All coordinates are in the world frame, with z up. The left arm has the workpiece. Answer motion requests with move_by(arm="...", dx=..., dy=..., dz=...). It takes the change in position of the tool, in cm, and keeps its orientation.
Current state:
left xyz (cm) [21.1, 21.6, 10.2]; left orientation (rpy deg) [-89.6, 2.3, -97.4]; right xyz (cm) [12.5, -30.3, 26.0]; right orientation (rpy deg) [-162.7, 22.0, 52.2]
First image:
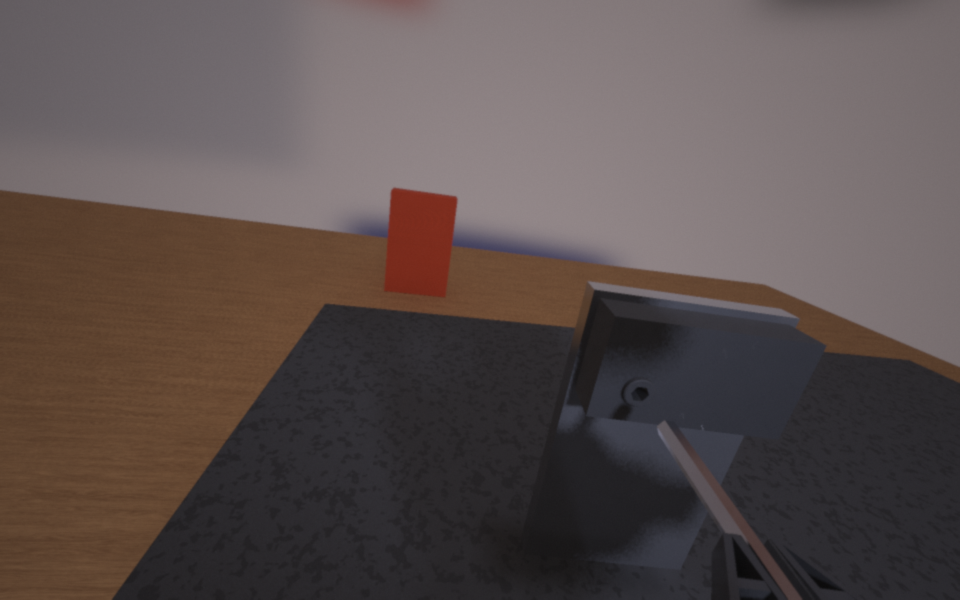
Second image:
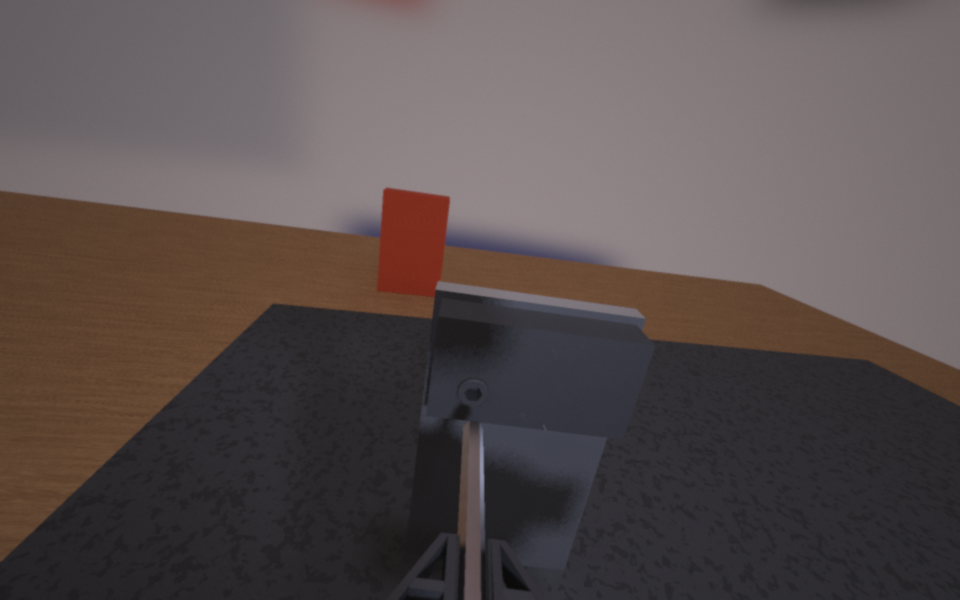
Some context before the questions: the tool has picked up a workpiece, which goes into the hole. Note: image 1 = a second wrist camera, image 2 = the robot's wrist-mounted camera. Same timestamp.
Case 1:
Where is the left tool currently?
[21.1, 21.6, 10.2]
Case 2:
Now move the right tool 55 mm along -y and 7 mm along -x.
move_by(arm="right", dx=-0.7, dy=-5.5, dz=0.0)
